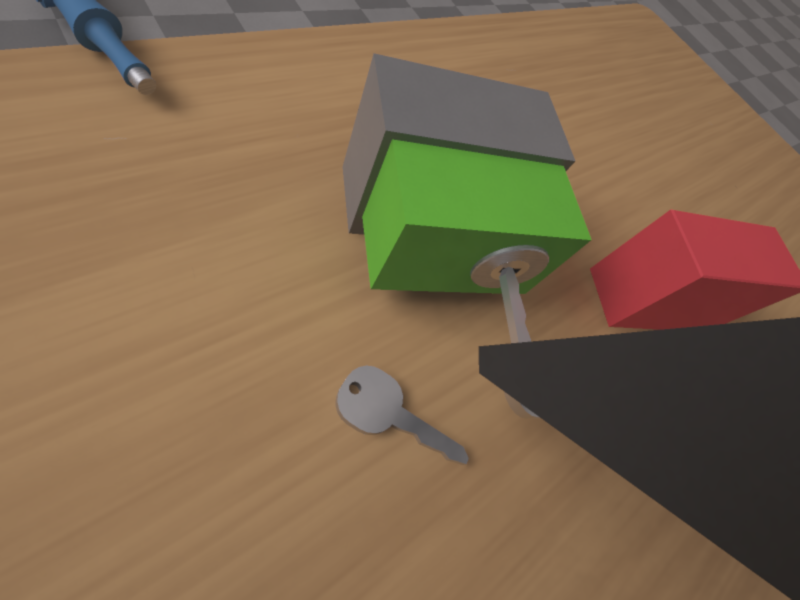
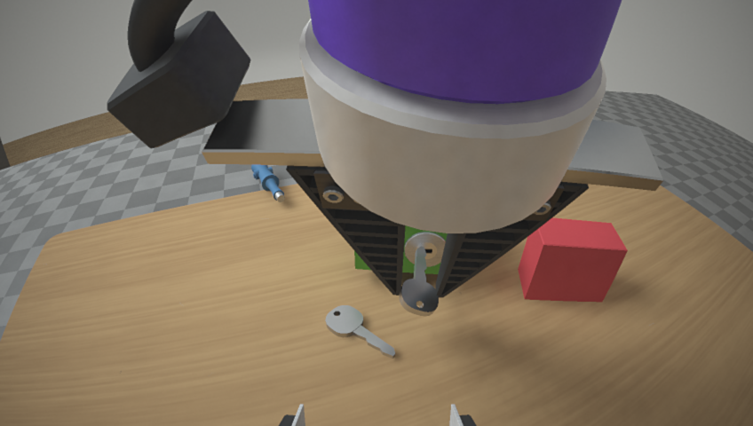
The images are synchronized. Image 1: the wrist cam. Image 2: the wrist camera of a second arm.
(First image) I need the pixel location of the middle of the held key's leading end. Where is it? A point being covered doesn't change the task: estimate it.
[507, 268]
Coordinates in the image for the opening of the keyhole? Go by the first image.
[509, 270]
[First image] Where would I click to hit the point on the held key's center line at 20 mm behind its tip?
[519, 329]
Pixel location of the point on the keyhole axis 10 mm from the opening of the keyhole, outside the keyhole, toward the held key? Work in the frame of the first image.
[517, 298]
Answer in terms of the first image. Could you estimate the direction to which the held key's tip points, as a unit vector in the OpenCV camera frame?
[-0.08, -0.92, 0.37]
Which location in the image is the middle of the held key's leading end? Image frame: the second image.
[421, 248]
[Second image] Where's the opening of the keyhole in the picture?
[426, 250]
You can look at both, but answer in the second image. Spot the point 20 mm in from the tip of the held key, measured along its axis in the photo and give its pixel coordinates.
[420, 273]
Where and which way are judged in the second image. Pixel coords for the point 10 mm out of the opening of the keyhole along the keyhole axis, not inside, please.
[426, 262]
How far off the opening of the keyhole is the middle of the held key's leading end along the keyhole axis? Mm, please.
1 mm
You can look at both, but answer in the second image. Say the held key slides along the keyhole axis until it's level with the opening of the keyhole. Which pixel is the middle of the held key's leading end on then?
[421, 247]
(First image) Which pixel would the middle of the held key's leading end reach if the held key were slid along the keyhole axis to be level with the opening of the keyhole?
[506, 266]
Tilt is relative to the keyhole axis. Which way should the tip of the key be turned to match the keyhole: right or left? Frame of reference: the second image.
Left
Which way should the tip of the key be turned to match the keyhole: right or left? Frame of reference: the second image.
Left
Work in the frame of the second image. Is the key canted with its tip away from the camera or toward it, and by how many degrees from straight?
Tip toward the camera, 4°
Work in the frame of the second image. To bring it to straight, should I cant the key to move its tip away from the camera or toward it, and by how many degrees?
Tip away from the camera, 4°
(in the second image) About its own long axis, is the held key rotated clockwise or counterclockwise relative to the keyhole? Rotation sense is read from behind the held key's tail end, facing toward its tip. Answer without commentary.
Clockwise
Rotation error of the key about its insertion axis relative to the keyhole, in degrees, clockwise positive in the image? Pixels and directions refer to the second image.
+18
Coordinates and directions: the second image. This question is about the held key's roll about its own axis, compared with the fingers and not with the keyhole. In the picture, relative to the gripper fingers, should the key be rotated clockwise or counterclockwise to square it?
It should be rotated counterclockwise.
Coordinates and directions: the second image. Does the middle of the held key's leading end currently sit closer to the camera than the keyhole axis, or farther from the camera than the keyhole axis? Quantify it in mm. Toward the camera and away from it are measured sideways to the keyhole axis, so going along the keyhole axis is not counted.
3 mm closer
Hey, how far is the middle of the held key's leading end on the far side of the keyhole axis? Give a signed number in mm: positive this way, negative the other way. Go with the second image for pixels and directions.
-3
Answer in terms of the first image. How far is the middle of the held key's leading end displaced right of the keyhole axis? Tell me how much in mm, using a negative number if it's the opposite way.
-1
